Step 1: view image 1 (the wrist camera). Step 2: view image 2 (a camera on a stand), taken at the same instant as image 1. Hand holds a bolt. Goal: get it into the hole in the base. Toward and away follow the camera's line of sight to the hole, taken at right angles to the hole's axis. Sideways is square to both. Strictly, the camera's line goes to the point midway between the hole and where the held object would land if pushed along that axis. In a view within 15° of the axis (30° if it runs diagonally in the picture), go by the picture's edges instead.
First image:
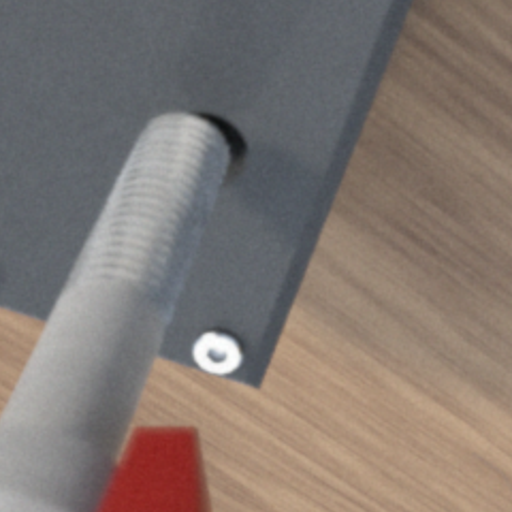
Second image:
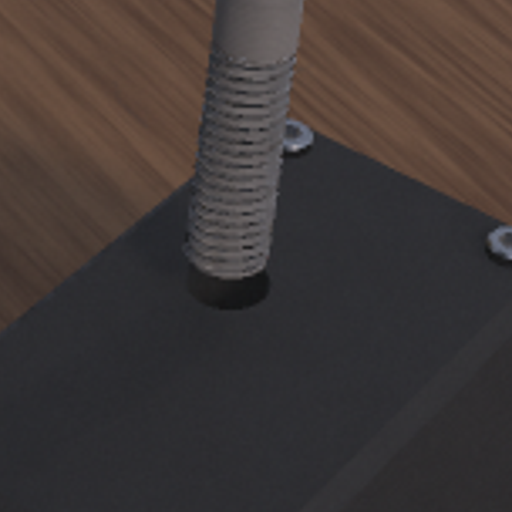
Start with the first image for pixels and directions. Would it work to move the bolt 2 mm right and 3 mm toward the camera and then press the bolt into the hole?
No. That move goes the wrong way. Swing the bolt's tail end 3° left and 5° toward the camera, pivoting on its tip. Move the bolt 2 mm right and 3 mm away from the camera. Then push it straight in.

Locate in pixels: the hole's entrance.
(204, 151)

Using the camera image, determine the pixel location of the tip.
(185, 149)

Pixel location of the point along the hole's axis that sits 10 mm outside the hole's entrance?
(177, 204)

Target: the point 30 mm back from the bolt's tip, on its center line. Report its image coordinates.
(80, 390)

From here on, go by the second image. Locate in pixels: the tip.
(225, 256)

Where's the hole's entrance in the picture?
(227, 281)

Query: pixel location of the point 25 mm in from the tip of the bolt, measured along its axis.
(256, 22)

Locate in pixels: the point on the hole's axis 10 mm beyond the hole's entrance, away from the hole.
(236, 198)

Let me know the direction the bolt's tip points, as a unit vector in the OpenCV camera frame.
[-0.12, 0.89, 0.45]

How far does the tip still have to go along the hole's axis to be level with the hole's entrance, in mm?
6 mm

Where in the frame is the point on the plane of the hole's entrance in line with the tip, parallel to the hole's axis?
(220, 302)

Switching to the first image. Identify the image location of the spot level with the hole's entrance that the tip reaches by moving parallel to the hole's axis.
(200, 121)
